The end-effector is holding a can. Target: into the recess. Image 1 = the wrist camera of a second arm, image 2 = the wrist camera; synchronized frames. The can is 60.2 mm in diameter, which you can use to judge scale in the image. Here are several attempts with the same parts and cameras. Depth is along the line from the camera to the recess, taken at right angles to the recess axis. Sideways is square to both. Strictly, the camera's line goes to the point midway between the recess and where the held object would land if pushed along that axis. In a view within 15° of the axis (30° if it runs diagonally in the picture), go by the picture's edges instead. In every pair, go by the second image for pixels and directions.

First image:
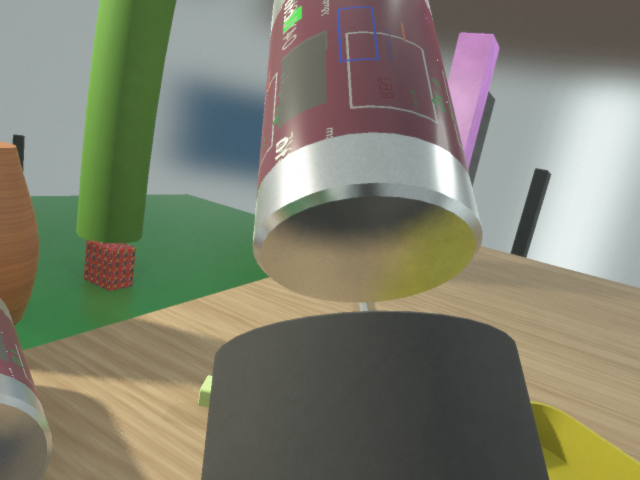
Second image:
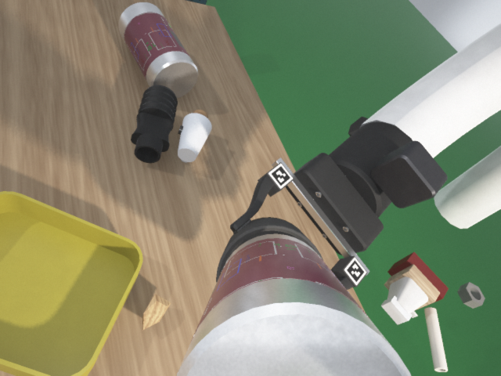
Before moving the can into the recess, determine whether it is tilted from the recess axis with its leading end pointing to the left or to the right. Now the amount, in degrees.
right, 1°
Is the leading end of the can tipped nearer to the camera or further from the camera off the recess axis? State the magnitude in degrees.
0°
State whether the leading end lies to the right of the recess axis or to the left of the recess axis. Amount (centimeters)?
right, 0.09 cm
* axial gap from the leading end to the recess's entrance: 2.69 cm

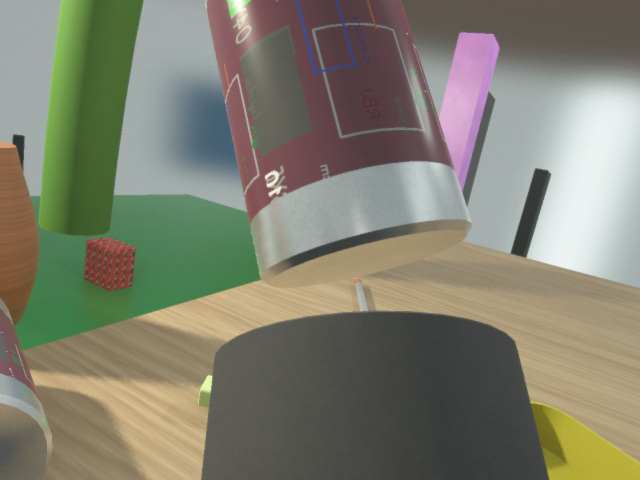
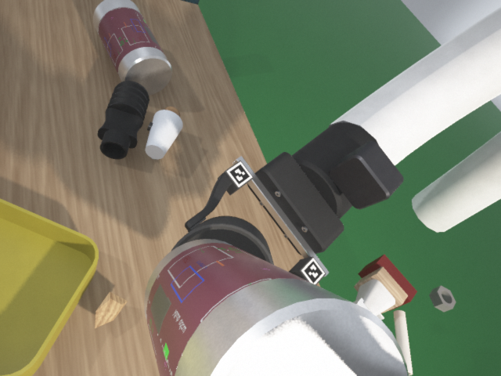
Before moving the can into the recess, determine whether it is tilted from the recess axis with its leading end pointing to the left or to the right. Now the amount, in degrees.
left, 20°
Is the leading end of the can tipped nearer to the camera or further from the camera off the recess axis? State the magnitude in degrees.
further, 9°
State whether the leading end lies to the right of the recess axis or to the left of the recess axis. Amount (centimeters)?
left, 0.55 cm
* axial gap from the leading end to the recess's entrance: 2.99 cm

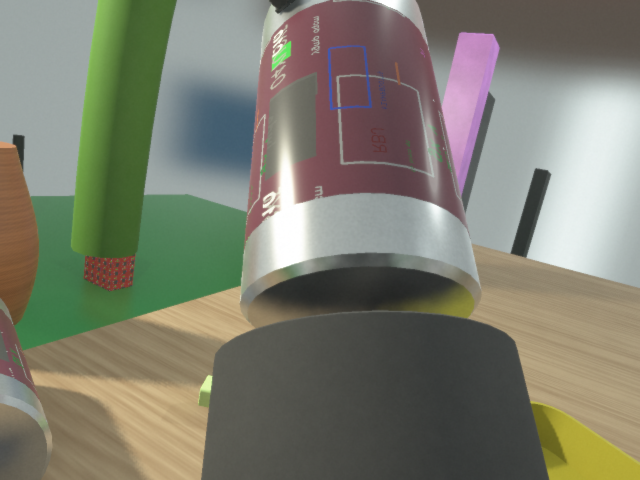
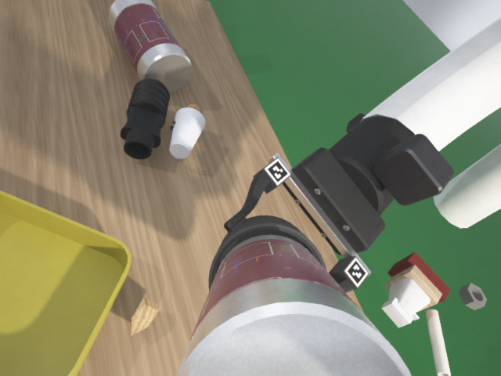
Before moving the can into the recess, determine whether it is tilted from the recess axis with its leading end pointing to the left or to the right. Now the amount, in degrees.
0°
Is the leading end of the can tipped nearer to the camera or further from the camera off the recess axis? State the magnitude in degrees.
0°
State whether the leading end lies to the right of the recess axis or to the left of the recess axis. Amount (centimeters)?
0.00 cm
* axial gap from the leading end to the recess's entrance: 1.19 cm

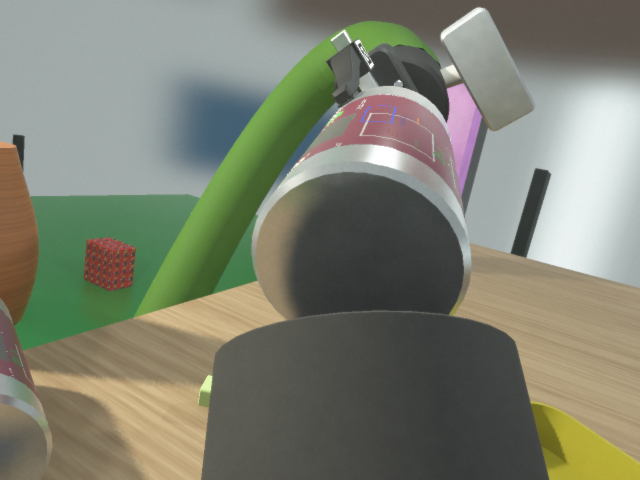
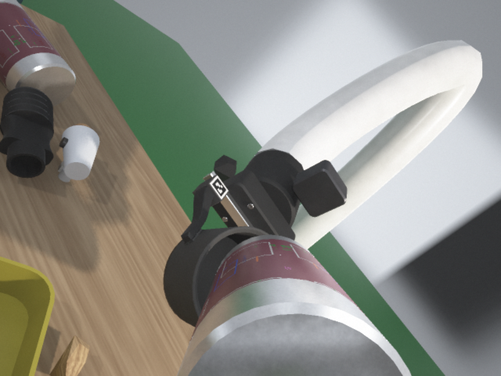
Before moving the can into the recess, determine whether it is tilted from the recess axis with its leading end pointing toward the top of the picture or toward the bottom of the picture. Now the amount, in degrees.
up, 16°
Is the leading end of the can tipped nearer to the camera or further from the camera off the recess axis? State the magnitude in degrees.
further, 29°
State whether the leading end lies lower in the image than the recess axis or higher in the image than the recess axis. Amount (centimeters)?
lower, 0.07 cm
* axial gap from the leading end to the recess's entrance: 2.52 cm

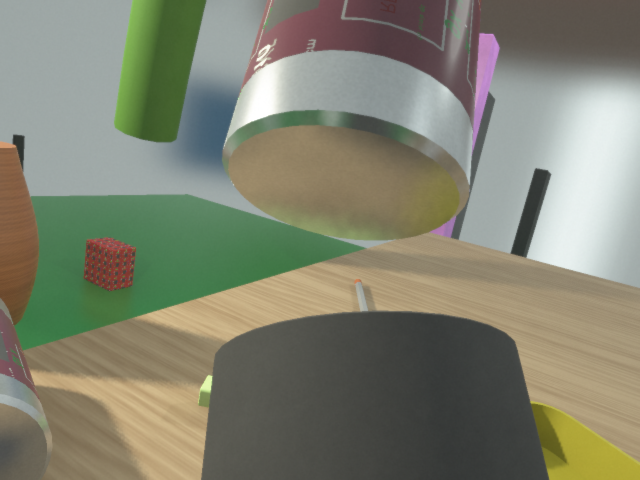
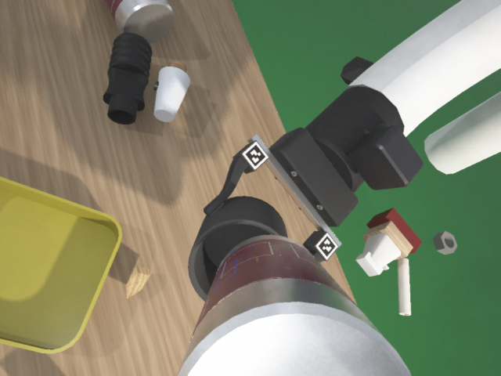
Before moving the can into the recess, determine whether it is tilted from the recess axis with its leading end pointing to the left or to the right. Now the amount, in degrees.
left, 1°
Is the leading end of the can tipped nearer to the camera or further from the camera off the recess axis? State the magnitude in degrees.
further, 14°
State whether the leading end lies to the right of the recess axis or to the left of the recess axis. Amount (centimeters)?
right, 1.69 cm
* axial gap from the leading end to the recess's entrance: 3.67 cm
